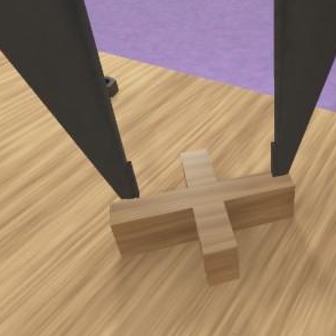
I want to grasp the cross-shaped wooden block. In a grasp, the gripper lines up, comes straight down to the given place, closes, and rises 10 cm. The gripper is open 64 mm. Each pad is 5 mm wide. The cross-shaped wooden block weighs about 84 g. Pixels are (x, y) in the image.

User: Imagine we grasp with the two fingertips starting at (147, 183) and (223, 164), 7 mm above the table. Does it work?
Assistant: No.
